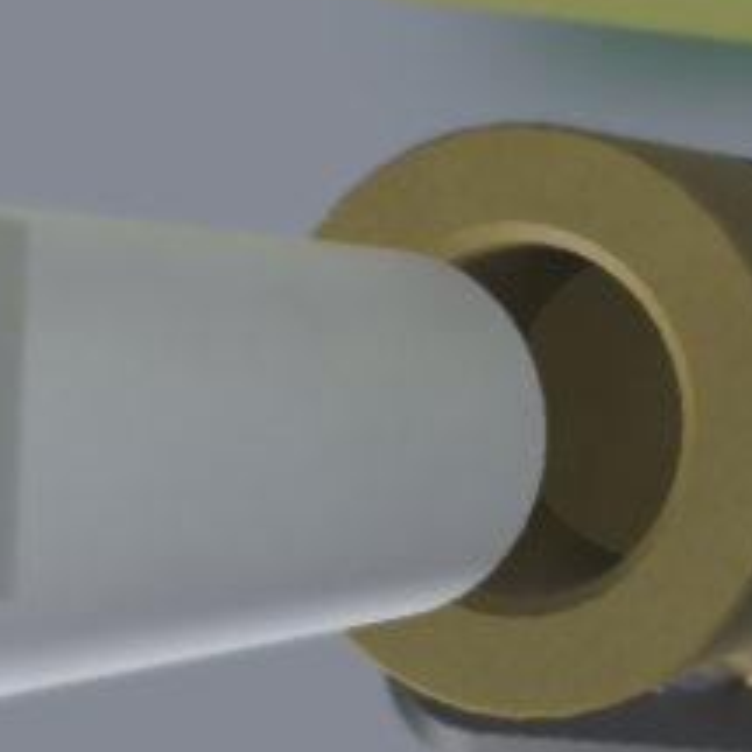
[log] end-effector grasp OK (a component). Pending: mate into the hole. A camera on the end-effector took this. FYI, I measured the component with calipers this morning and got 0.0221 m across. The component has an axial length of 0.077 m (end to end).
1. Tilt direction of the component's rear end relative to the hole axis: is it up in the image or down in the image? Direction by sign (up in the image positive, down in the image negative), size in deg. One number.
2
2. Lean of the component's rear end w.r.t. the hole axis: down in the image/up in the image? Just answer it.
Up
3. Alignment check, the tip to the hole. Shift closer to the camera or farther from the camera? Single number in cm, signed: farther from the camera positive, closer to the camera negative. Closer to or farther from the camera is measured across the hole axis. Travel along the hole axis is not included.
-0.24
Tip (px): (379, 432)
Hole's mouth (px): (509, 419)
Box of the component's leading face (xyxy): [224, 250, 544, 615]
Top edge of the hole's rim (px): (490, 242)
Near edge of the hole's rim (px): (675, 402)
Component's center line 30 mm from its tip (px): (77, 444)
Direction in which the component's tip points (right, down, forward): [0.42, 0.03, 0.91]
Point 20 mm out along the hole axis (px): (358, 435)
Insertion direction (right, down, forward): [0.41, 0.00, 0.91]
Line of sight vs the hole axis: 26 degrees
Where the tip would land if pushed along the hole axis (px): (476, 422)
